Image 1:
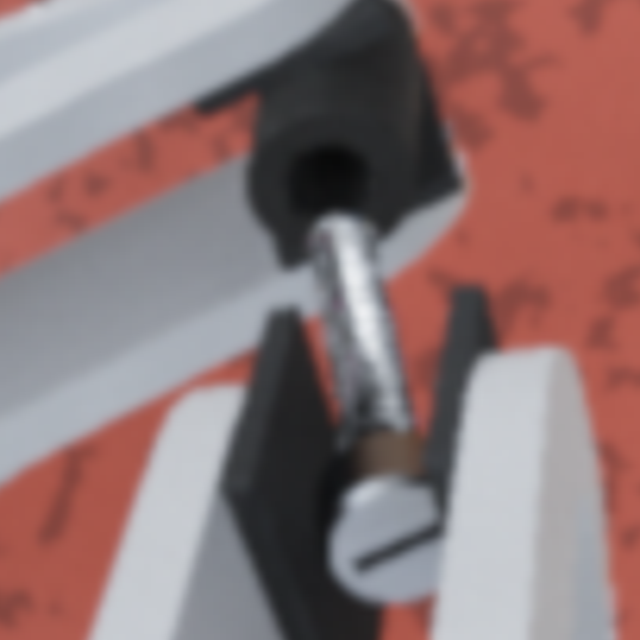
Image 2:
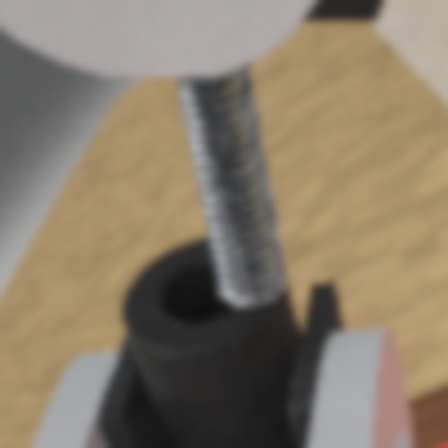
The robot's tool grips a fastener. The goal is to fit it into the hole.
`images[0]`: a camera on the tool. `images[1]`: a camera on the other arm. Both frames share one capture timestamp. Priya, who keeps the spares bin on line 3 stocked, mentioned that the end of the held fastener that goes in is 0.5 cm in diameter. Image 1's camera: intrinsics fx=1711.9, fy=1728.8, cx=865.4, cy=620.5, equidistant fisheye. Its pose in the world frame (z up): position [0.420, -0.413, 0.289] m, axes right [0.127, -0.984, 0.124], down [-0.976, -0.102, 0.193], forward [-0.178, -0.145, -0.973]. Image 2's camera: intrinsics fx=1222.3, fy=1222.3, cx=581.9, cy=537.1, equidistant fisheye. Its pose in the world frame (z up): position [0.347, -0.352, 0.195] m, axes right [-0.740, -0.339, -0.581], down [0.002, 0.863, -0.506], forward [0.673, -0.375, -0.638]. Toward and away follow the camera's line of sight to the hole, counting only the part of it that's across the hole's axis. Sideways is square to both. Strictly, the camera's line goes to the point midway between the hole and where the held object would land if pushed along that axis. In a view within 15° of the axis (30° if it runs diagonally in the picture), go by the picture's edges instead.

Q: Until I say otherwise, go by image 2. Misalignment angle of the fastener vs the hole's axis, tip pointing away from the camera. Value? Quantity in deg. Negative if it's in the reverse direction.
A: -7
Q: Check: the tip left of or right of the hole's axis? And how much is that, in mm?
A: 4 mm right
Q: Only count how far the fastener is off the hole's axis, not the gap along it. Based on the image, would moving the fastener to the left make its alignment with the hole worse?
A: No
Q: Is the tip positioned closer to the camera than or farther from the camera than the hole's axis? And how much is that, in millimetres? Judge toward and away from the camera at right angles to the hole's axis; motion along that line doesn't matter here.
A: 2 mm closer
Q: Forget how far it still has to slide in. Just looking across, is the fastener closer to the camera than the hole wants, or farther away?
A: closer
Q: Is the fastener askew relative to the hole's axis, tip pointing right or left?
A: left
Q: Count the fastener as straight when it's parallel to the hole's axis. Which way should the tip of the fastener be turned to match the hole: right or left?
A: Right
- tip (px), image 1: x=342, y=242
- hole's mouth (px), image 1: x=330, y=186
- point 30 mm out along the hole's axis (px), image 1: x=313, y=456
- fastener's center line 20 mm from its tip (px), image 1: x=373, y=403
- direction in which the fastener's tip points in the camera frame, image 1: [-0.34, -0.67, 0.66]
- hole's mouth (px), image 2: x=201, y=289
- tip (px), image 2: x=255, y=286
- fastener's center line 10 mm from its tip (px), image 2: x=231, y=166
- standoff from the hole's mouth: 1 mm
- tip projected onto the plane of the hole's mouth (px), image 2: x=257, y=292
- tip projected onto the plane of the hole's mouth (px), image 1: x=342, y=237
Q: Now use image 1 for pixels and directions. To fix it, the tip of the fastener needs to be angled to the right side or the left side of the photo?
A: It needs to be angled to the right side.
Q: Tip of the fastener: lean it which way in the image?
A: Right
